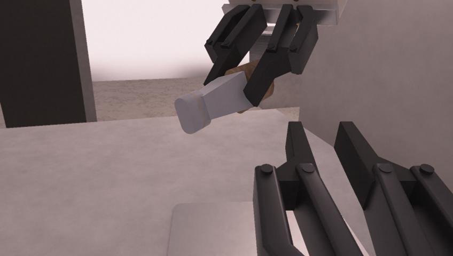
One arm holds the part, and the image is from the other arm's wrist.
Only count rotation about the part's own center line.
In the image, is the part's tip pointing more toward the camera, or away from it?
Toward
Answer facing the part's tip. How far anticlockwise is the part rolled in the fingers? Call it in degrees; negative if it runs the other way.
19
